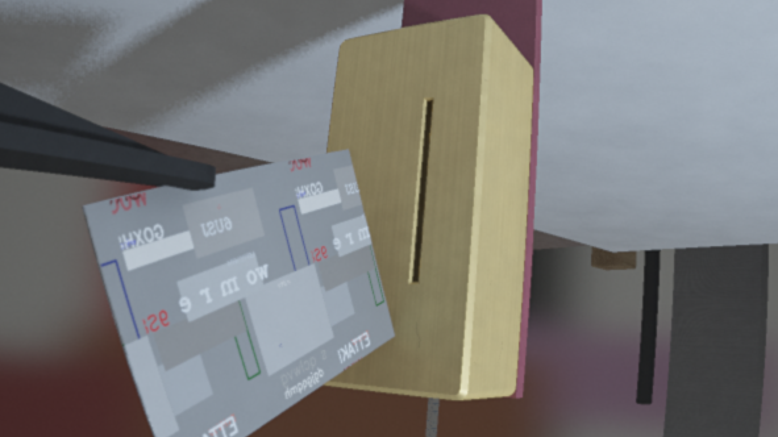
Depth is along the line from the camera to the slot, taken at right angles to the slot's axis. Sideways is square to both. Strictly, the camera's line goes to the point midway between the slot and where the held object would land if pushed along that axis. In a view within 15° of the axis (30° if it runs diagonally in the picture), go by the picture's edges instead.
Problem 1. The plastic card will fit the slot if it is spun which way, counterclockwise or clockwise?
clockwise
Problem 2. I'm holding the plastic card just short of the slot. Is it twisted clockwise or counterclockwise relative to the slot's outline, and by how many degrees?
Counterclockwise, 8 degrees.
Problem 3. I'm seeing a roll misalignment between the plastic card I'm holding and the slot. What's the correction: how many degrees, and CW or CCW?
8° CW
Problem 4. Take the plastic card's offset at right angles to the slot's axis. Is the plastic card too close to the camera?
No.
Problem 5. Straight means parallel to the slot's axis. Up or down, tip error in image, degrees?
Up 21°
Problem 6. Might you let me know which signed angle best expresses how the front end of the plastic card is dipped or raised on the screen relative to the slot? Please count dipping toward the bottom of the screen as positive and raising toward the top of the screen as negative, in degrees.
-21°
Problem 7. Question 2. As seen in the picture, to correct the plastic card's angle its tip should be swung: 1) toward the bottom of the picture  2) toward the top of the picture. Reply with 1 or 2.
1
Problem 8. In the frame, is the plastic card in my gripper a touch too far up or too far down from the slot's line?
down
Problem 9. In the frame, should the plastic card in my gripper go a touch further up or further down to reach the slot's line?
up
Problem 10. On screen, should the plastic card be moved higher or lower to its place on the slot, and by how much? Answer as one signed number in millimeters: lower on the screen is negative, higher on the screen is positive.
+20 mm
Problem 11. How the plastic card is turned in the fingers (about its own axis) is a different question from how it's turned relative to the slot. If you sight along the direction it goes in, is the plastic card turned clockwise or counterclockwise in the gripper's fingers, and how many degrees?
Counterclockwise, 5 degrees
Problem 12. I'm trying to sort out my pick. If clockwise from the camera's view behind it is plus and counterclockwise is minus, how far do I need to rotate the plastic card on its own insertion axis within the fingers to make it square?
5°
